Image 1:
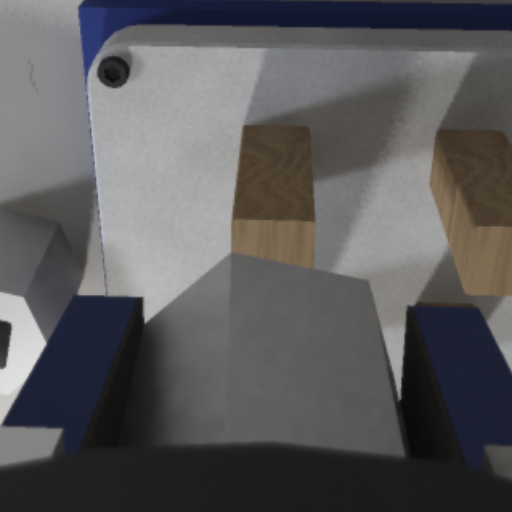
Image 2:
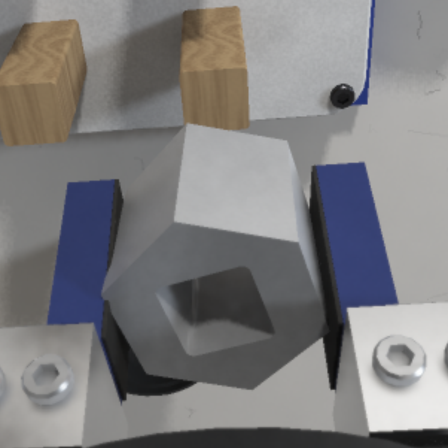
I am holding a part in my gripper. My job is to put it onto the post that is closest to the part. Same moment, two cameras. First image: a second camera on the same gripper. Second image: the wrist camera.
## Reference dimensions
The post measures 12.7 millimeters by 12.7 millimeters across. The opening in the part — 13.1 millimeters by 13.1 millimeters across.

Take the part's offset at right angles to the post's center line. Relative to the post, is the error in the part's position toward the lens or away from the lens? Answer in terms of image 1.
Toward the lens

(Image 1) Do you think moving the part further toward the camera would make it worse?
Yes

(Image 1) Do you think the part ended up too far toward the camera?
Yes

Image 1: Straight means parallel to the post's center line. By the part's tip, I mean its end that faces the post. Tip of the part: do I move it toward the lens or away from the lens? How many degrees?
Away from the lens, 2.2°

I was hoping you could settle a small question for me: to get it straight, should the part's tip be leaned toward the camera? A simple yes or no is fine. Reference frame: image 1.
No

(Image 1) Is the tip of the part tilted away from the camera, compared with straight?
No

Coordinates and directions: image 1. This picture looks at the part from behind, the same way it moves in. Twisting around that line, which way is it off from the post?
Counterclockwise.

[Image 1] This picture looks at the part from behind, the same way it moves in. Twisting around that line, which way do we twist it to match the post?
Clockwise.

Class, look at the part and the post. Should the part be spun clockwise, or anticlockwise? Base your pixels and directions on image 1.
clockwise

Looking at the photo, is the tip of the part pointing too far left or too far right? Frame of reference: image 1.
It's pointing too far left.
